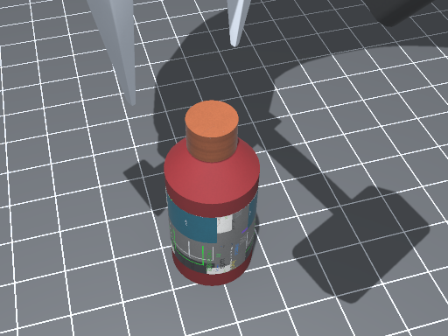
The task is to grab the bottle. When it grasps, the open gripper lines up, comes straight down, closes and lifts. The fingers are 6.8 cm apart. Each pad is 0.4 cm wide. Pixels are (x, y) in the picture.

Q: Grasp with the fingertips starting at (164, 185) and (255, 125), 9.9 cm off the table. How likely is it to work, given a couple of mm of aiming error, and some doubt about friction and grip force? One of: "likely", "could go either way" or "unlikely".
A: likely
